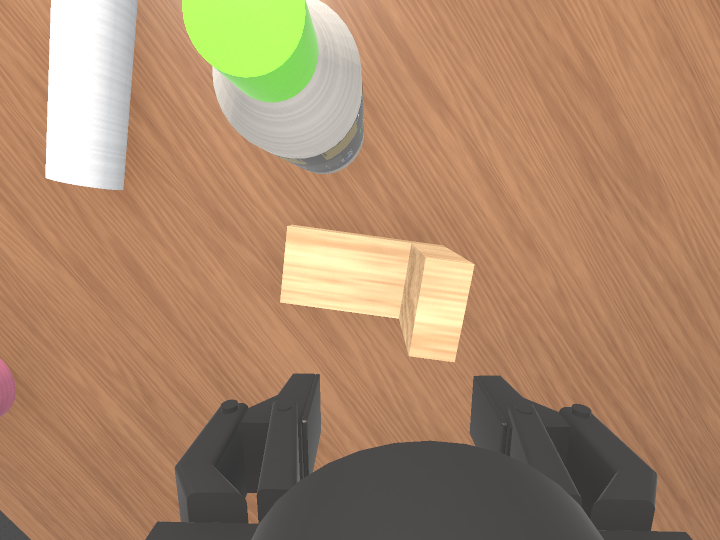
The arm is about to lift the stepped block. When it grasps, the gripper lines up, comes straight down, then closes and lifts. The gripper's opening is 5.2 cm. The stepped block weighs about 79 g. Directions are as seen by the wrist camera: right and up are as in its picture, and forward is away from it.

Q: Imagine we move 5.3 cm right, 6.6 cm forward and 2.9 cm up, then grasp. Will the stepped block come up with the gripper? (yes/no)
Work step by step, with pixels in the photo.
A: Open fingertips: [433, 301] and [531, 302]
Their height above the table: 5.1 cm
Way in: a finger hits the stepped block at [441, 291].
Answer: no
